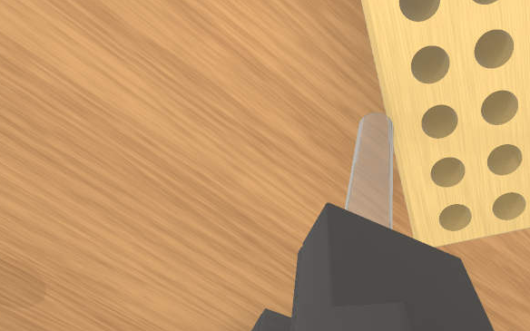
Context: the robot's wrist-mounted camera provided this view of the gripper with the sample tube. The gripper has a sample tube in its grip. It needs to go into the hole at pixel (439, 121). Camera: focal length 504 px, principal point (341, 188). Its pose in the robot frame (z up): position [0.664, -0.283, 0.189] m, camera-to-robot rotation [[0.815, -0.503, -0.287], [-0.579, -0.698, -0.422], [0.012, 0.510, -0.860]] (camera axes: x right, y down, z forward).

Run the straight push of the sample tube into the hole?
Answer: Not yet. Swing the sample tube's tail end 5° to the right and 3° away from the viewer, pivoting on its tip. Shift the sample tube 18.6 mm to the right and 8.0 mm away from the viewer. Then guide it straight in.
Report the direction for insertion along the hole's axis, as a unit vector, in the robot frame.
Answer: [0.00, 0.00, -1.00]
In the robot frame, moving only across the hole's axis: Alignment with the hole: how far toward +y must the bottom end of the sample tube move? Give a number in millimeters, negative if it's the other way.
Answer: -12.7
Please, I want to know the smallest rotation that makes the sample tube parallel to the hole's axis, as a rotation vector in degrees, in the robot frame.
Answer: [5, 4, 0]
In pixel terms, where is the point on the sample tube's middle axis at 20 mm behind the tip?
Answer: (373, 156)
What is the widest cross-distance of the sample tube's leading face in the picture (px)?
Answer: 31
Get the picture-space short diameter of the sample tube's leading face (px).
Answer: 29
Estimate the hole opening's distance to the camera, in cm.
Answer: 16.0 cm
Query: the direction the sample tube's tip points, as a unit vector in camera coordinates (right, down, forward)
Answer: [0.09, -0.49, 0.87]
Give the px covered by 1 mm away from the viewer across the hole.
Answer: 2.9
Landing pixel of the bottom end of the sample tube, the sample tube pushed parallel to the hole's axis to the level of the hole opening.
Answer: (374, 118)
